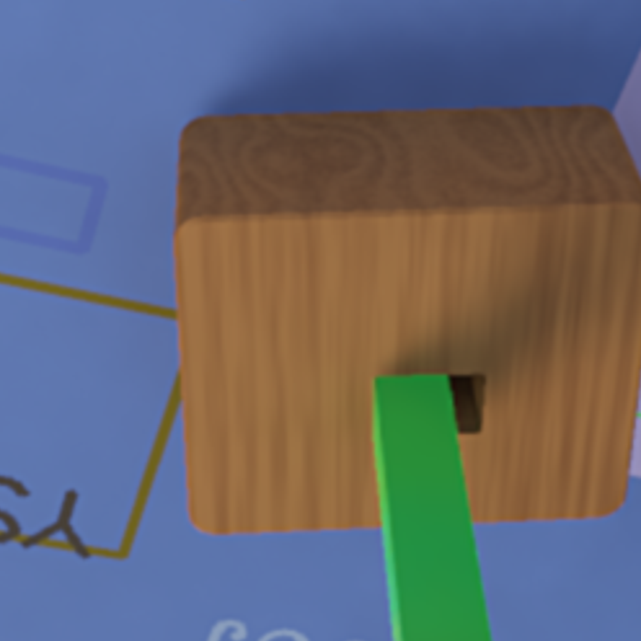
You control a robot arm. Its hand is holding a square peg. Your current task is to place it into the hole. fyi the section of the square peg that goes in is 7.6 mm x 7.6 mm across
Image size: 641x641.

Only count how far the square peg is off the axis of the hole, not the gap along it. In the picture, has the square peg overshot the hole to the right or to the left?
It has overshot to the left.
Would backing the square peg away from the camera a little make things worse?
No
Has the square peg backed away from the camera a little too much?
No
